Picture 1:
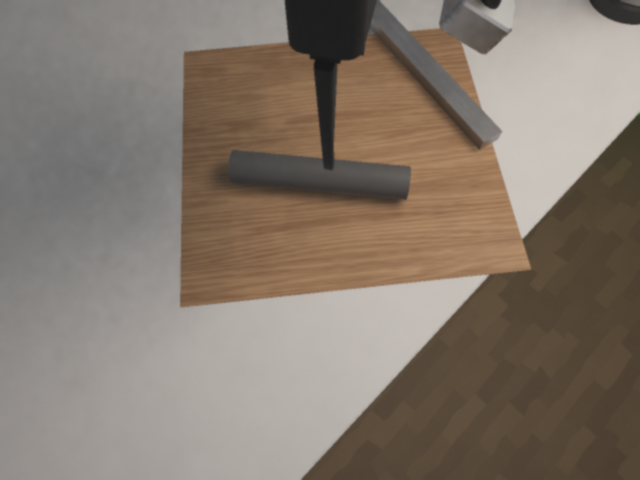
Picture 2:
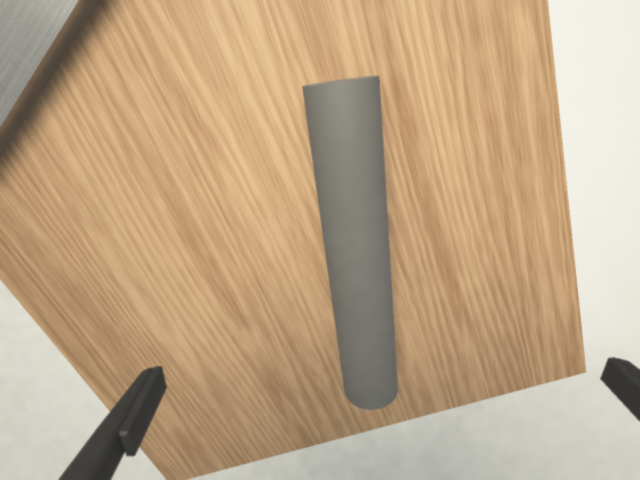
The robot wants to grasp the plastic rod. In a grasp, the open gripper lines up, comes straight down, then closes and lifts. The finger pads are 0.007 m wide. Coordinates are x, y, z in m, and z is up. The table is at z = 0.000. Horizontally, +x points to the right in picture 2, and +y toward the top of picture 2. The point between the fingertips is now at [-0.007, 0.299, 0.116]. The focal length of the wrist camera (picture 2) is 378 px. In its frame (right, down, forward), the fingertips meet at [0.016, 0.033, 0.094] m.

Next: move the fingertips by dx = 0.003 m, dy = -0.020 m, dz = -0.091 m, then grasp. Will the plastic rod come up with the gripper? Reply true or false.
false
